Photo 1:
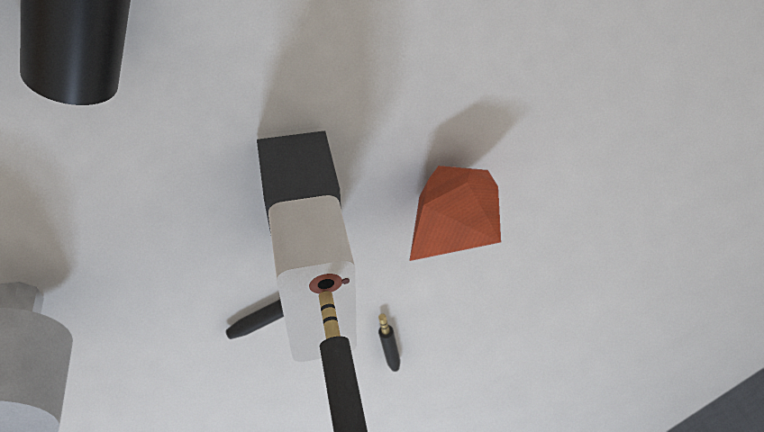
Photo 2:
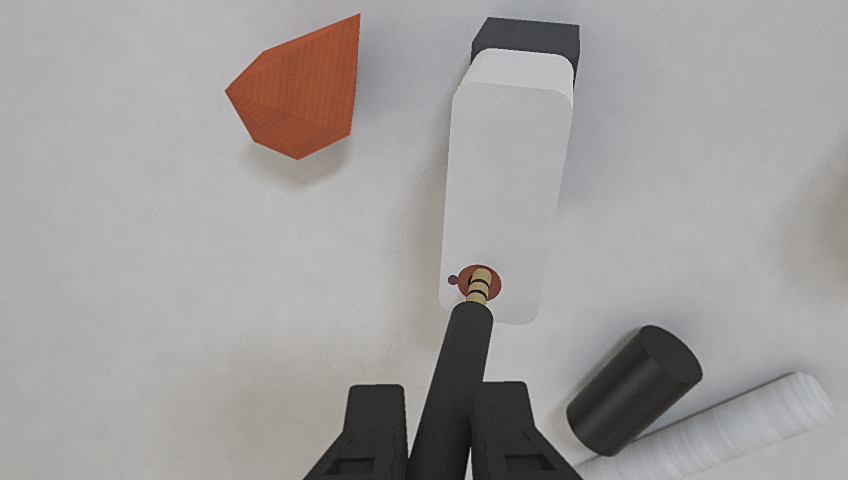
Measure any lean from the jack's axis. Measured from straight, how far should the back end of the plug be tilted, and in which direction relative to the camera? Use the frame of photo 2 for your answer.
2.5°, away from the camera
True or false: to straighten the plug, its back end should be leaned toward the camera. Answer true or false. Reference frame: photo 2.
false
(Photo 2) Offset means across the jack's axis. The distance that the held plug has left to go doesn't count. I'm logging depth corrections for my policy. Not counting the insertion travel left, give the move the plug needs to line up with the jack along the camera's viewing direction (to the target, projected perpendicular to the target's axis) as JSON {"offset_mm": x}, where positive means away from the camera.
{"offset_mm": 2.7}
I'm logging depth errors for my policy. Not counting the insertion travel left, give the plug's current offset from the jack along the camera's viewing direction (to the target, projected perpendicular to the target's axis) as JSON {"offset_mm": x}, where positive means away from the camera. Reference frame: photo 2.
{"offset_mm": -2.7}
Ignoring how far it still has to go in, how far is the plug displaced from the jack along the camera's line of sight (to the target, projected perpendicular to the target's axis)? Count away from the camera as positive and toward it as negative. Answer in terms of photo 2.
-2.7 mm
